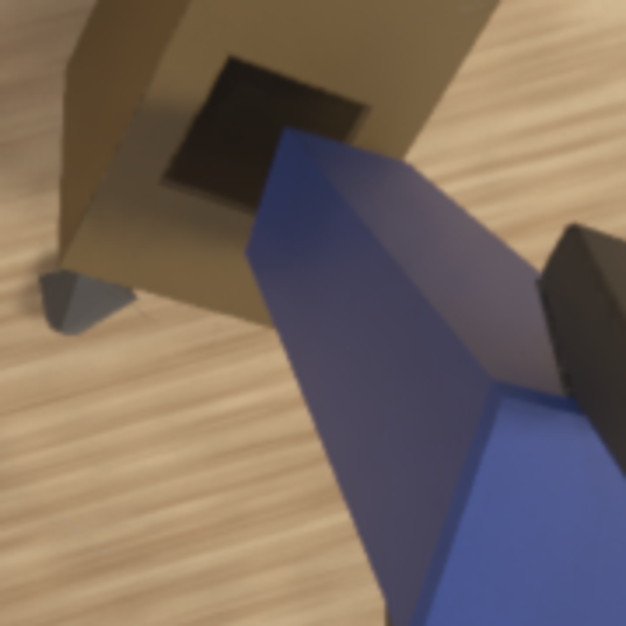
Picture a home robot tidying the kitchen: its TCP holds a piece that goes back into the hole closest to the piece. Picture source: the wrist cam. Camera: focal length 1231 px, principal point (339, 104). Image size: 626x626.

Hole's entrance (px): (265, 145)
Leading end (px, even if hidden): (326, 206)
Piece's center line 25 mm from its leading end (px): (356, 246)
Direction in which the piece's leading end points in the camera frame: [-0.18, -0.15, 0.97]
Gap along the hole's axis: 5.8 mm
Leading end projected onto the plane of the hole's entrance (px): (321, 187)
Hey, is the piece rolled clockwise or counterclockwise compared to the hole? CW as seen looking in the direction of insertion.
Counterclockwise
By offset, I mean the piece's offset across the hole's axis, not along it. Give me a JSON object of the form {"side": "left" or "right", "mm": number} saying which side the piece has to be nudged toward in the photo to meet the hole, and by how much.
{"side": "left", "mm": 7.4}
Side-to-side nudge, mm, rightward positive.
-7.4 mm
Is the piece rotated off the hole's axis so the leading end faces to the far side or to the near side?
Far side
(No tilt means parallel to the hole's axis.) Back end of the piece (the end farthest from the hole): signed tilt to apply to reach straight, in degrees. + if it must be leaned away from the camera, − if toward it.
21°
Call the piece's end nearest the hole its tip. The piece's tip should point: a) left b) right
b
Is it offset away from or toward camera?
Away
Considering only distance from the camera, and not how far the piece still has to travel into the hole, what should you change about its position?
Move it closer to the camera
